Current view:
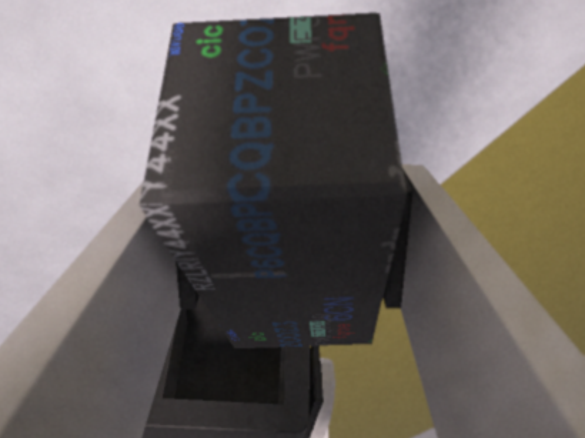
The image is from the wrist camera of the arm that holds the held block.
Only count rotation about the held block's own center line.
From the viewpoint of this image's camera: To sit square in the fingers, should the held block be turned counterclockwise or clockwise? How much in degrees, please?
0°
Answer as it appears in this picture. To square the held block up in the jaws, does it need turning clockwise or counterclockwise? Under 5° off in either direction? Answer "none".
none
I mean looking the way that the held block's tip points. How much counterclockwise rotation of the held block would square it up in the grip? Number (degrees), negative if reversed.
0
